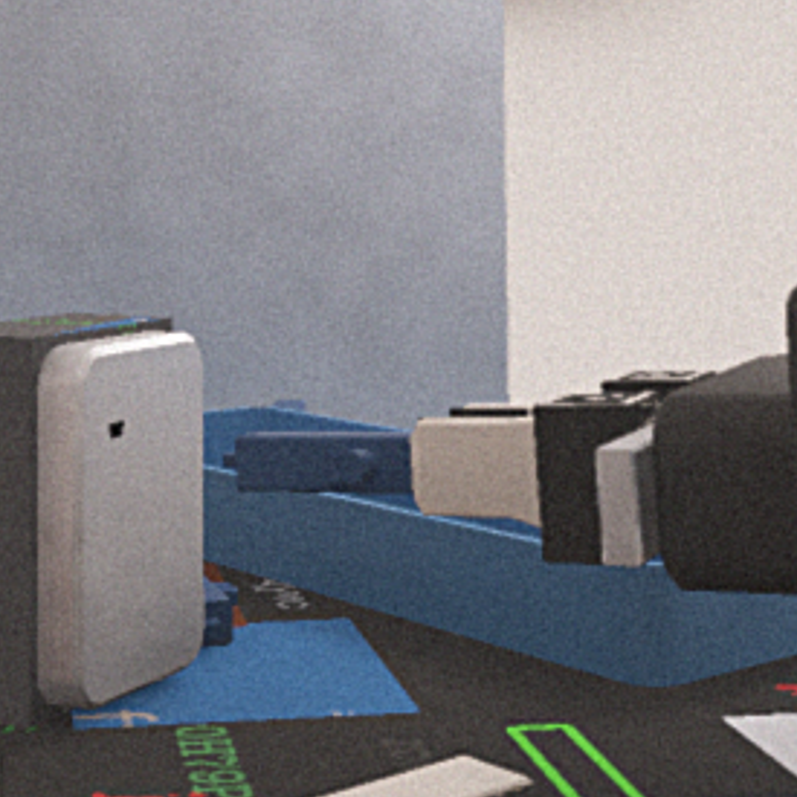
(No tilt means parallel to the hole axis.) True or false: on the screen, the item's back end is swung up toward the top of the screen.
True

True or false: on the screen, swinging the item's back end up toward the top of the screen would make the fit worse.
True

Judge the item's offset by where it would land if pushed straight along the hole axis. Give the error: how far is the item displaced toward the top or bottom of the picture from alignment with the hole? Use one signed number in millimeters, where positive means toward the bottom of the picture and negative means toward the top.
+4.0 mm

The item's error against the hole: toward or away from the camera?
Toward
